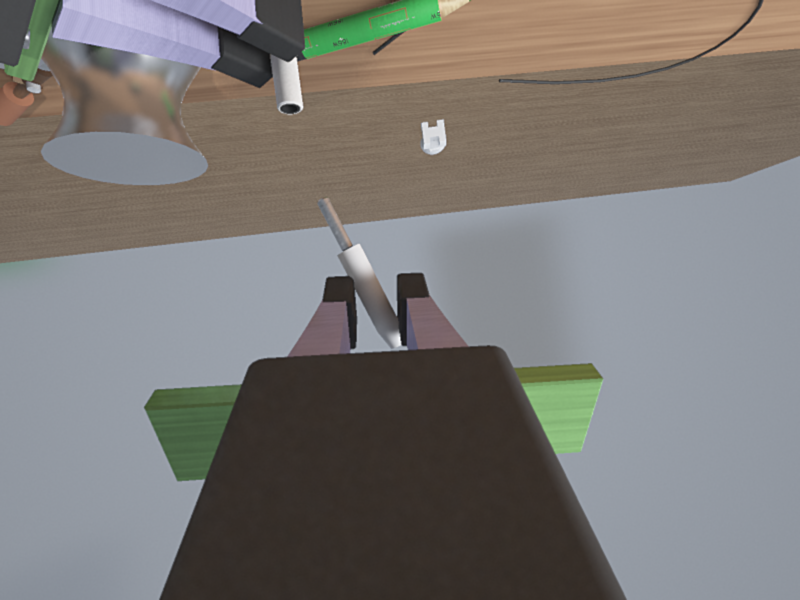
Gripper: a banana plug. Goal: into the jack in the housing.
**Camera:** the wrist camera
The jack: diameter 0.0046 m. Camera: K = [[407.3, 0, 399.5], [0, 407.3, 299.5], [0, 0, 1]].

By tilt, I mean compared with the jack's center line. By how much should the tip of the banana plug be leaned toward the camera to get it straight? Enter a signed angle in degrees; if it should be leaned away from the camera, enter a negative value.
-5°

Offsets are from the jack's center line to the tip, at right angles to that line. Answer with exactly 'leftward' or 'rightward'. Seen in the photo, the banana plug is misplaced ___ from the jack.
rightward

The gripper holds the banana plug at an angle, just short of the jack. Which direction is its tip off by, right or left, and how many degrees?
Left, 20 degrees

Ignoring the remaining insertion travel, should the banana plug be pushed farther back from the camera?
No.

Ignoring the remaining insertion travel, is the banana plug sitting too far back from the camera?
Yes.

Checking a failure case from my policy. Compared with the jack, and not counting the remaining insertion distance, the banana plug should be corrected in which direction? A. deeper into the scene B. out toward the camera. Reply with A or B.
B
